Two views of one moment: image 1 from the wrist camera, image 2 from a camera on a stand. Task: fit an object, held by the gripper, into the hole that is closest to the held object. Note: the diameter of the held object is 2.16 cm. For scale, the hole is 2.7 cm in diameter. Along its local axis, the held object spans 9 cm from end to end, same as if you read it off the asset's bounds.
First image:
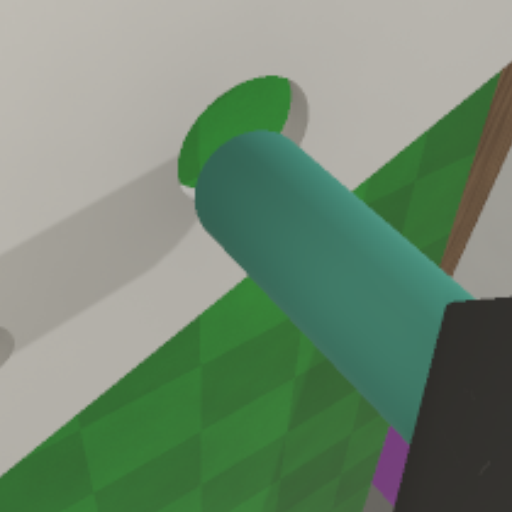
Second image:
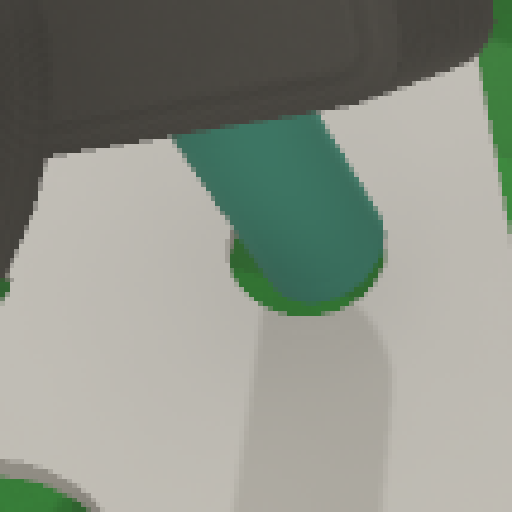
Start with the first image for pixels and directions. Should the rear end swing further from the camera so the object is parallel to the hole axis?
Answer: yes
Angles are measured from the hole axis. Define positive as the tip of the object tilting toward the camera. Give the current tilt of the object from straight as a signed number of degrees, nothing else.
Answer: -18.3
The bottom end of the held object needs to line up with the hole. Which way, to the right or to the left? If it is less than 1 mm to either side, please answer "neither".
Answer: right
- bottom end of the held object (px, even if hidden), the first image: [251, 187]
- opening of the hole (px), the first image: [245, 143]
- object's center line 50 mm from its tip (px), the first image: [416, 345]
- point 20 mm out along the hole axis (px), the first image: [319, 220]
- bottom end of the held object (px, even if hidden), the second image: [325, 248]
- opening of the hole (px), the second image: [306, 248]
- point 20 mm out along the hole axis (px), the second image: [303, 176]
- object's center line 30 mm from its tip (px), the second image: [262, 151]
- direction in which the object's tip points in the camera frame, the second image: [0.34, 0.66, 0.67]
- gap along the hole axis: 5.4 mm
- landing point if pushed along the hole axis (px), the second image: [325, 267]
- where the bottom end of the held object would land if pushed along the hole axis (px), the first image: [232, 167]
